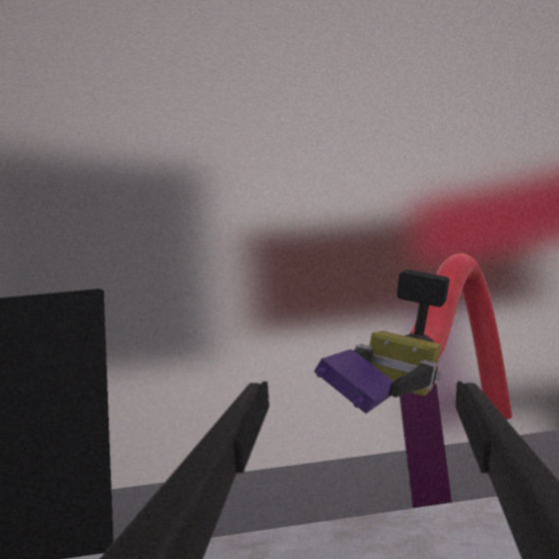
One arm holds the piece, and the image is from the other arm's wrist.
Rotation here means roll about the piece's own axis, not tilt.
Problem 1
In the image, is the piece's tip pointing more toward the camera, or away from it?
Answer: toward
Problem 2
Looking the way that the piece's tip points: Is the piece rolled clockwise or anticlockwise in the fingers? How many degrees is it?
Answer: anticlockwise, 22°
